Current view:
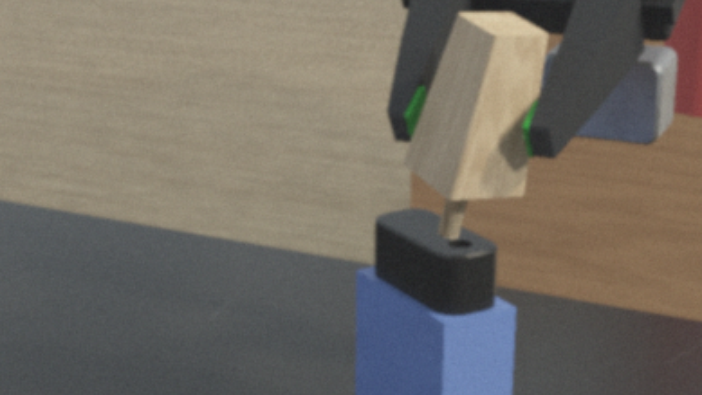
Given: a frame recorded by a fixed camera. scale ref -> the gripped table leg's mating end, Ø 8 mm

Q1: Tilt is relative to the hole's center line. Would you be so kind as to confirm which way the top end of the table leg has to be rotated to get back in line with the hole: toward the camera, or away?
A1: Away

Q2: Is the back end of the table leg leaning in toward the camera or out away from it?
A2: toward

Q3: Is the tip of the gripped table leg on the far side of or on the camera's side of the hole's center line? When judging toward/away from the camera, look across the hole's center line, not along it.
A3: camera's side

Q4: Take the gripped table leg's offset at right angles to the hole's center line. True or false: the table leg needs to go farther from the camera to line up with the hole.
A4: True

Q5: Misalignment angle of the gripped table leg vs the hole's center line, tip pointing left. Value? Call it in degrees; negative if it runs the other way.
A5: 11.7

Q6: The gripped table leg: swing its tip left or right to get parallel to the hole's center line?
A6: right
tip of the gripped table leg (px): (447,234)
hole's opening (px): (459,244)
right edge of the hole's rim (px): (472,244)
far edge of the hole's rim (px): (459,239)
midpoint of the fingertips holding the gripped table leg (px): (467,136)
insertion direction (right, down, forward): [0.06, 0.92, 0.38]
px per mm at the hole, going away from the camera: 0.9
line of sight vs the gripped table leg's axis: 66.7°
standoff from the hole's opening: 6.5 mm
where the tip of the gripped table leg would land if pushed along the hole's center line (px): (447,251)
